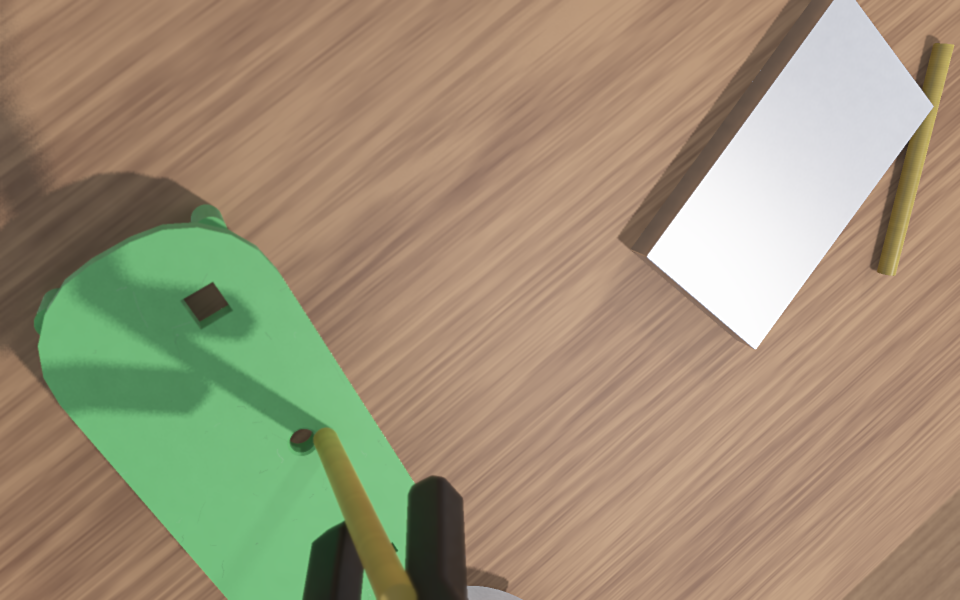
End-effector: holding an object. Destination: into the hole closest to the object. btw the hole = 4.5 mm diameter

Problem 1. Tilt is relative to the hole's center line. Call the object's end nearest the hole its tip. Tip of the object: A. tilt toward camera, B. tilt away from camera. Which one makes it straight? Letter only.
A
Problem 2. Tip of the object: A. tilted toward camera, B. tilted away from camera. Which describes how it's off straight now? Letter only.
B
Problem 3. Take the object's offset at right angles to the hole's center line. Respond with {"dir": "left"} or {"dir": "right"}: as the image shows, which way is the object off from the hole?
{"dir": "right"}
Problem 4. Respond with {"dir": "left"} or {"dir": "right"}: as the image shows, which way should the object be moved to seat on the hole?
{"dir": "left"}
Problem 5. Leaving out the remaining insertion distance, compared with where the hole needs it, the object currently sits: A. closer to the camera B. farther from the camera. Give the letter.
B
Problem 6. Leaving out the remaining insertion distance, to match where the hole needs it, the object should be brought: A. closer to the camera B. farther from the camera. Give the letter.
A
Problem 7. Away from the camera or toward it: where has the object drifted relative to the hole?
Away from it
